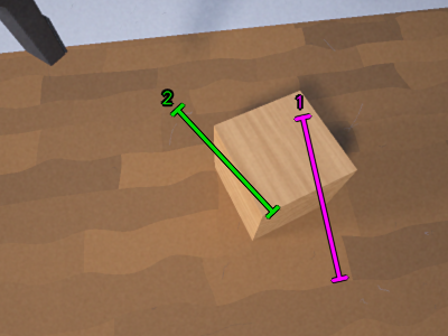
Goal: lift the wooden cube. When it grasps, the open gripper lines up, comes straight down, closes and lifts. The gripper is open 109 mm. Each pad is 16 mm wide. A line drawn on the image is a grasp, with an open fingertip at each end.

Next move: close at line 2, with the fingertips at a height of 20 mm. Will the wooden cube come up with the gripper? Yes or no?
No
